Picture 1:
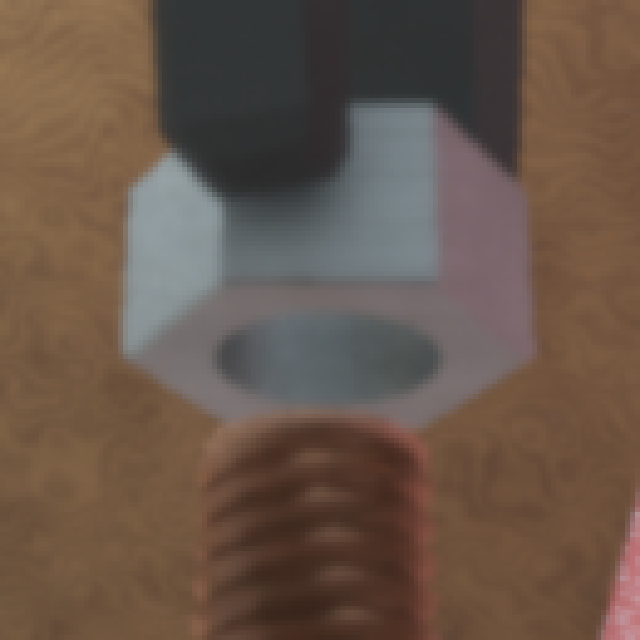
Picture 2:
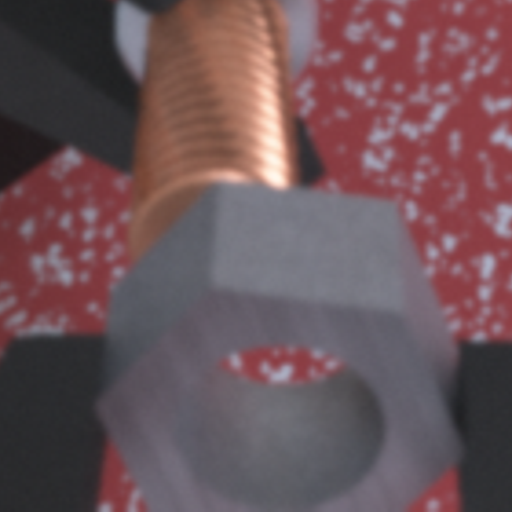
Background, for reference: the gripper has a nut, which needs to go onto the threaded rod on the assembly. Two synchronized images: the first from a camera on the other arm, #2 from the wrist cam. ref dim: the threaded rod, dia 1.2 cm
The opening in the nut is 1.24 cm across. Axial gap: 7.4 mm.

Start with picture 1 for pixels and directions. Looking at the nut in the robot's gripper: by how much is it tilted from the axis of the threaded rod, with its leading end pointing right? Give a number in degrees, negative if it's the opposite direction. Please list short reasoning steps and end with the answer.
Leading end at (327, 360)
10 mm back along its center line: (327, 194)
If it were straight, that would be at (327, 198)
The difference has a component of 0.7 px right
At about 17.77 px/mm, that's 0.7 / 17.77 = 0.0 mm
Its tail end leans asin(0.0 / 10) = 0° that way
=> 0
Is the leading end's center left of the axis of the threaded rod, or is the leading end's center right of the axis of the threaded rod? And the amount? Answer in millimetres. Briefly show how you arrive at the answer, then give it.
Leading end at (327, 360), threaded rod at (315, 455)
Gap along the axis ≈ 7.4 mm
Pushed straight on, it lands at (328, 491)
Its miss has a component of 13.1 px right
Scale that way ≈ 19.55 px/mm
Offset = 13.1 / 19.55 = 0.7 mm
=> right, 0.7 mm
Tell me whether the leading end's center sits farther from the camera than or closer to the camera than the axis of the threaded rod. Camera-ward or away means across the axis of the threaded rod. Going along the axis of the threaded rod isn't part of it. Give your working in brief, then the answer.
Picture 1: leading end at (327, 360), threaded rod at (315, 455)
Picture 2: leading end at (283, 308), threaded rod at (214, 246)
Let g be the gap along the axis, d the offset away from picture 1's camera, and s the offset to the right in picture 1
s ≈ 0.7 mm
In picture 1 it looks 4.9 mm out along the axis: 0.91 g - 0.41 d = 4.9
In picture 2 it looks 4.4 mm across the axis (right is positive): 0.93 d + 0.37 s = 4.4
Solving: g = 7.4 mm, d = 4.5 mm
=> farther
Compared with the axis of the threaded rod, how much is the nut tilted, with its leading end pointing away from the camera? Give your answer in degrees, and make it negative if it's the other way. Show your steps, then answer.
Leading end at (327, 360)
10 mm back along its center line: (327, 194)
If it were straight, that would be at (327, 198)
The difference has a component of 4.0 px closer to the camera
At about 8.99 px/mm, that's 4.0 / 8.99 = 0.4 mm
Its tail end leans asin(0.4 / 10) = 2° that way, so its leading end points farther from the camera
=> 2
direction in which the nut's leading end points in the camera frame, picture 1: [0.00, 0.81, -0.58]
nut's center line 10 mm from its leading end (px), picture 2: (281, 427)
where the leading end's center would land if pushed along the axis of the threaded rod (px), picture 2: (280, 233)
